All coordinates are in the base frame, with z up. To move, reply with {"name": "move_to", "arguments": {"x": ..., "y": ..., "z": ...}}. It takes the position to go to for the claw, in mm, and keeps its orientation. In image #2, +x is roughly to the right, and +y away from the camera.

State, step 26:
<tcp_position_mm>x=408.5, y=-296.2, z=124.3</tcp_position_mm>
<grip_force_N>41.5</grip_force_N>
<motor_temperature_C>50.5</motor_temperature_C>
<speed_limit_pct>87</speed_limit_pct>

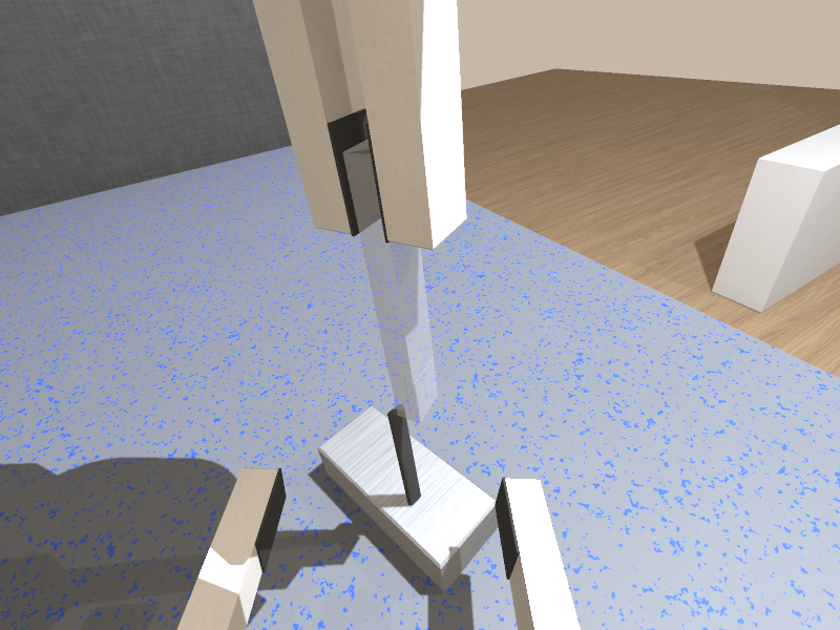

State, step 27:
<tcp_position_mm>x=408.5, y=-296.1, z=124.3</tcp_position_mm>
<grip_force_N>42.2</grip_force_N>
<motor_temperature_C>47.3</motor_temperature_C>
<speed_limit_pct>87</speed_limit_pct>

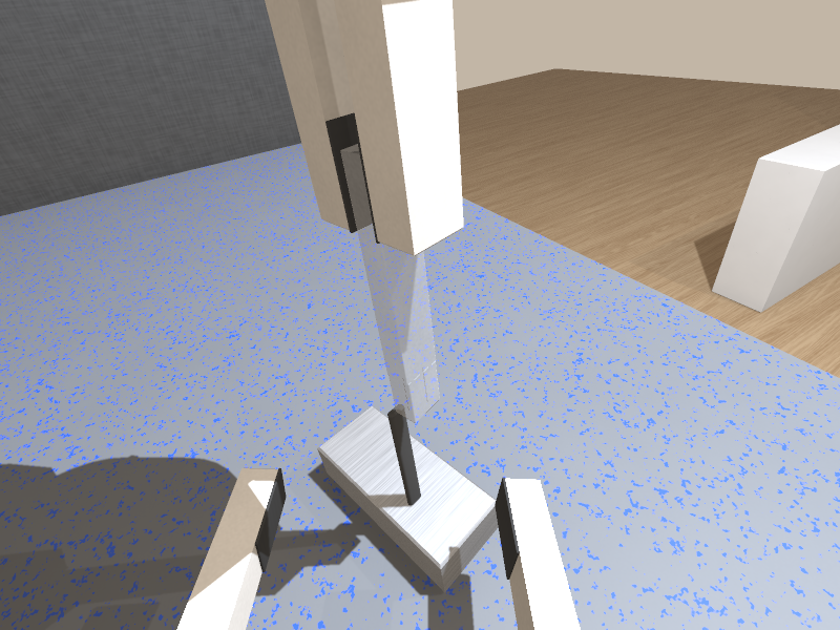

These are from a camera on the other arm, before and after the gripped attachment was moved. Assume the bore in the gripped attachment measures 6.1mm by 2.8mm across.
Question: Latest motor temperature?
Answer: 47.3 C
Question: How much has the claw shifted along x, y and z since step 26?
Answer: x=0.0, y=0.1, z=0.0
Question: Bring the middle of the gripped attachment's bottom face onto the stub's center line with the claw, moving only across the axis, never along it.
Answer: {"name": "move_to", "arguments": {"x": 401.5, "y": -289.6, "z": 124.3}}
